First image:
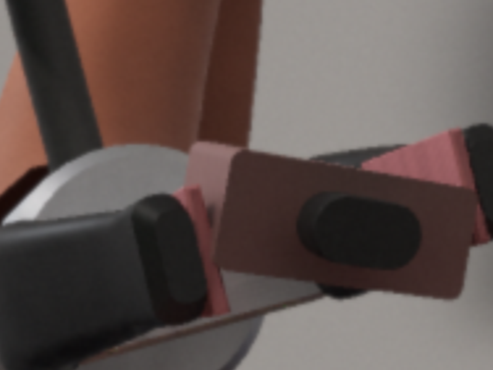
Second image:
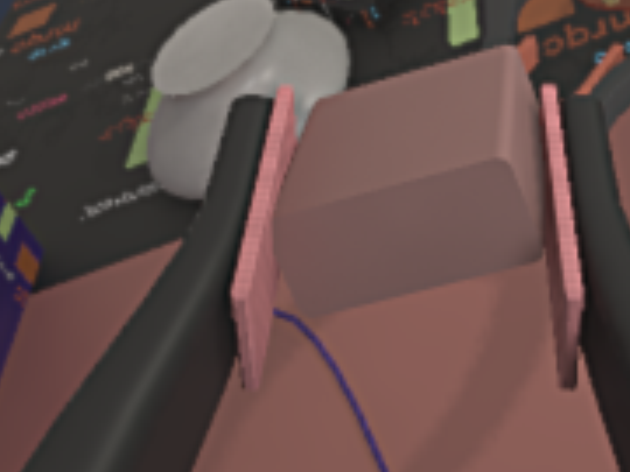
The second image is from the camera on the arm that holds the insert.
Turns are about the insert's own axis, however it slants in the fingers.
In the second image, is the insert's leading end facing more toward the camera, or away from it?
Away

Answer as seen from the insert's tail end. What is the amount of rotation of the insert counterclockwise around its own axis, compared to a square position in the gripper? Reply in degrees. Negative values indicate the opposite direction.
21

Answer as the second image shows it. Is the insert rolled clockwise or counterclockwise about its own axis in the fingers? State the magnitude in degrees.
21° counterclockwise

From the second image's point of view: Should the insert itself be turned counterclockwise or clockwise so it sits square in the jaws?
Clockwise

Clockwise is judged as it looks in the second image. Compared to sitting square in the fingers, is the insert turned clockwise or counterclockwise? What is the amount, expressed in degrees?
21° counterclockwise
